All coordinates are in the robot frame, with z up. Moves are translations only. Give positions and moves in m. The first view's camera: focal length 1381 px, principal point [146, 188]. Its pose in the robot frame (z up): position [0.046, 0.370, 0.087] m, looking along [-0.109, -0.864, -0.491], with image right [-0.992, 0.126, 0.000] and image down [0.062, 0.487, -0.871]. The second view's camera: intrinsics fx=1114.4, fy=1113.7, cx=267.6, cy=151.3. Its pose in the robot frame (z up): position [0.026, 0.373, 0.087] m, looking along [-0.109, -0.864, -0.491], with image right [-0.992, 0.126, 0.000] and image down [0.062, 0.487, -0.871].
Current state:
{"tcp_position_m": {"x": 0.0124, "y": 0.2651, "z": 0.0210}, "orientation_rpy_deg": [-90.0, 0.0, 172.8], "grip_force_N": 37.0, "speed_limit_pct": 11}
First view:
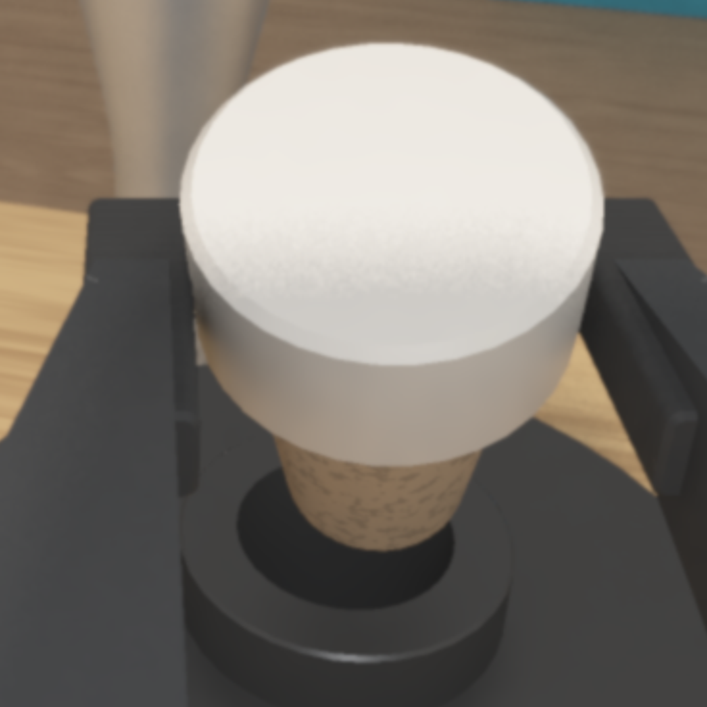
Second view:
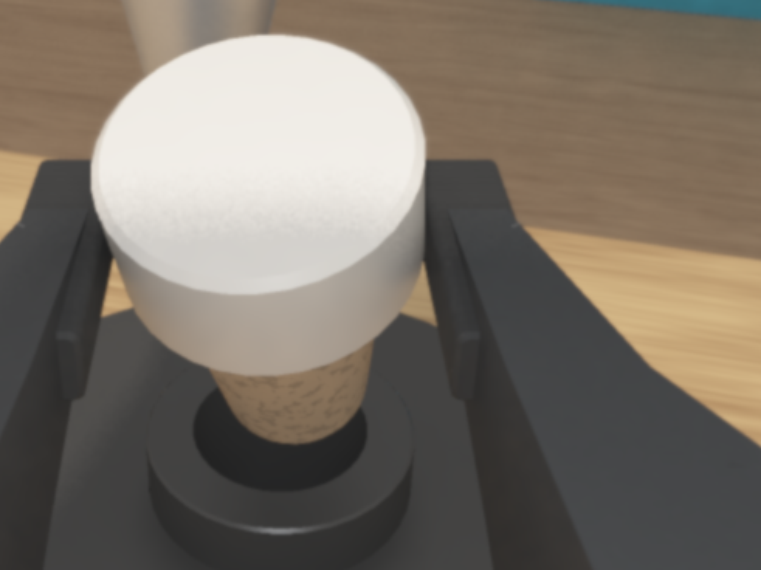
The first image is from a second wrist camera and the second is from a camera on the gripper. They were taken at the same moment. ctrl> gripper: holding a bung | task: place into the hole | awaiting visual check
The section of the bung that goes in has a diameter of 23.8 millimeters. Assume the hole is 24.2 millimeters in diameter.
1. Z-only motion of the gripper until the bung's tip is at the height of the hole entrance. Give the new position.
{"x": 0.0124, "y": 0.2651, "z": 0.0091}
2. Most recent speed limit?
11%
